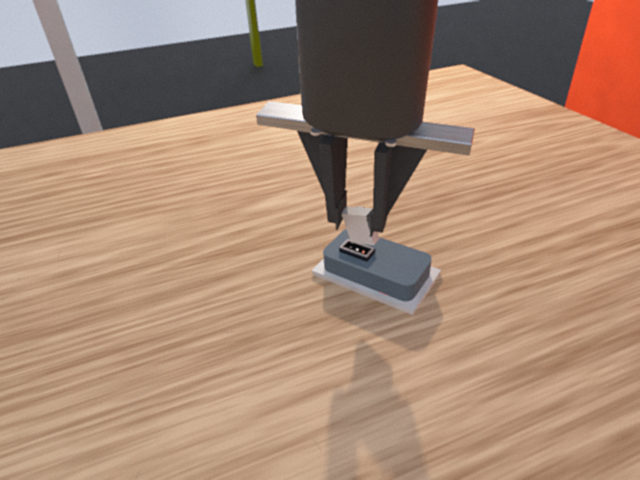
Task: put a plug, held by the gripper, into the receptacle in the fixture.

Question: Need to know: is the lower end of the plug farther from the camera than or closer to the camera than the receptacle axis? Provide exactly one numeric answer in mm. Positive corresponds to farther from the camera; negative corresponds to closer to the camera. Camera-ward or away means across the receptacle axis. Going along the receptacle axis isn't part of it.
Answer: -5
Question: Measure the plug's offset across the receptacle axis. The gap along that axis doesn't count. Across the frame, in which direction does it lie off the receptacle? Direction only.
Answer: right
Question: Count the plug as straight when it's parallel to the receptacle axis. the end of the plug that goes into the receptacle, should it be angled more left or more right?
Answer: left
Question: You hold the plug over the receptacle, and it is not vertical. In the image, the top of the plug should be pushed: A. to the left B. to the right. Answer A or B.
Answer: B
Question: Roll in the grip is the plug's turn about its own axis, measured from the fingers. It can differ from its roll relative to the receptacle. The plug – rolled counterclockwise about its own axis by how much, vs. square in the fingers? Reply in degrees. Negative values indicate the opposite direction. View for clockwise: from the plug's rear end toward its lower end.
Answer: -15.7
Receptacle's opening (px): (357, 247)
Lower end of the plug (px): (365, 240)
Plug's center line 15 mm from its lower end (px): (358, 218)
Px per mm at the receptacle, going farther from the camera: 1.1
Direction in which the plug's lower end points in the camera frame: [0.30, 0.81, 0.50]
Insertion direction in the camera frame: [0.05, 0.80, 0.59]
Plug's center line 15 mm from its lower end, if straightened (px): (365, 218)
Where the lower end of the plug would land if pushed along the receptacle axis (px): (364, 253)
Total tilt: 15.3 degrees
